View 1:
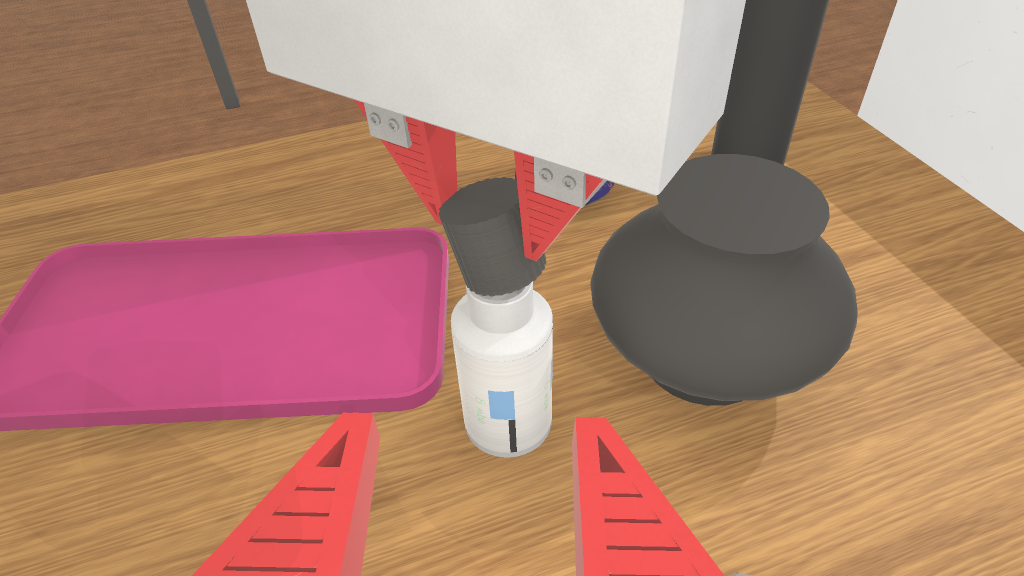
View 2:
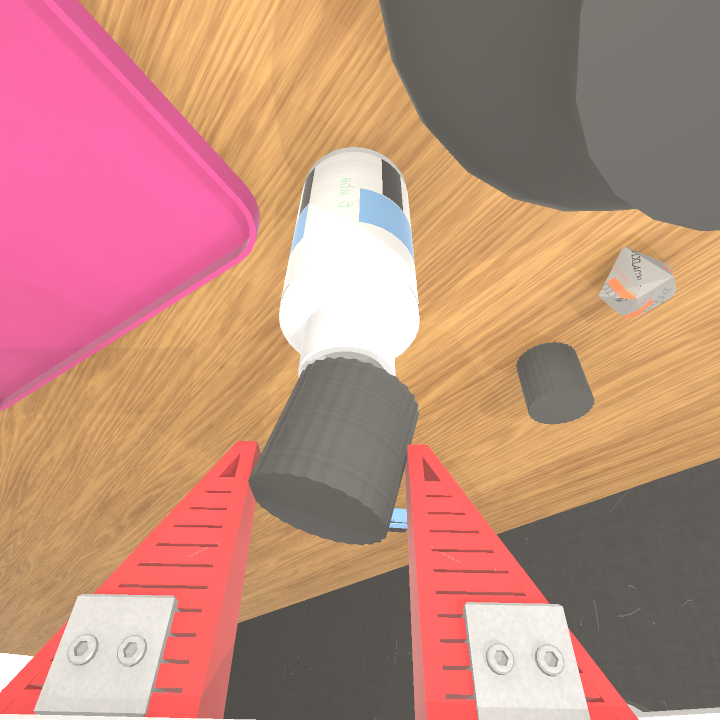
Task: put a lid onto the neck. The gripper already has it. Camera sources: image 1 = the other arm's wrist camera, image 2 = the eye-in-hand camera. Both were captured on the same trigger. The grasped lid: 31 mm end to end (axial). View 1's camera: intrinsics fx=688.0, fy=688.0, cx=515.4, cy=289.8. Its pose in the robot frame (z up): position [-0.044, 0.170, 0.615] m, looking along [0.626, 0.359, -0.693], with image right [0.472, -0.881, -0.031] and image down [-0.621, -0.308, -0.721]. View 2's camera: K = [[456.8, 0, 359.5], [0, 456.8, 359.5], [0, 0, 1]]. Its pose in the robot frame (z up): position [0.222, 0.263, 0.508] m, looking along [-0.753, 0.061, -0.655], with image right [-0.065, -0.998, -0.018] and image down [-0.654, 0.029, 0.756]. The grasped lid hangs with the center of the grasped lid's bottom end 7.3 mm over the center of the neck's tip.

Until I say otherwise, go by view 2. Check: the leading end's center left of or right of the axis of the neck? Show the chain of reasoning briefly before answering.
Leading end at [357, 399], neck at [346, 378]
Gap along the axis ≈ 7.3 mm
Pushed straight on, it lands at [358, 377]
Its miss has a component of 11.7 px right
Scale that way ≈ 3.68 px/mm
Offset = 11.7 / 3.68 = 3.2 mm
Answer: right
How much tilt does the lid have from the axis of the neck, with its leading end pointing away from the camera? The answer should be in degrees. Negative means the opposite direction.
-1
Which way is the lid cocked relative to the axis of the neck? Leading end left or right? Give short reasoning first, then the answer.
Leading end at [357, 399]
30 mm back along its center line: [317, 506]
If it were straight, that would be at [355, 511]
The difference has a component of 37.6 px left
At about 4.56 px/mm, that's 37.6 / 4.56 = 8.2 mm
Its tail end leans asin(8.2 / 30) = 16° that way, so its leading end points right
Answer: right
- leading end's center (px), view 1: [505, 269]
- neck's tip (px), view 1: [499, 281]
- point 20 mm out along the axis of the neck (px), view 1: [496, 242]
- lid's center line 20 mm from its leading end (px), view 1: [490, 226]
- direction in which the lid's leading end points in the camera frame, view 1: [0.27, 0.78, 0.56]
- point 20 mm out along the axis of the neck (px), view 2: [343, 442]
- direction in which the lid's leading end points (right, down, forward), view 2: [0.29, -0.73, 0.62]
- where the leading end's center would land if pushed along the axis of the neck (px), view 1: [506, 283]
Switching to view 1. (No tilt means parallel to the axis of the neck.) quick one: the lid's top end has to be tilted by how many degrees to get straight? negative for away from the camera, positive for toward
+9°
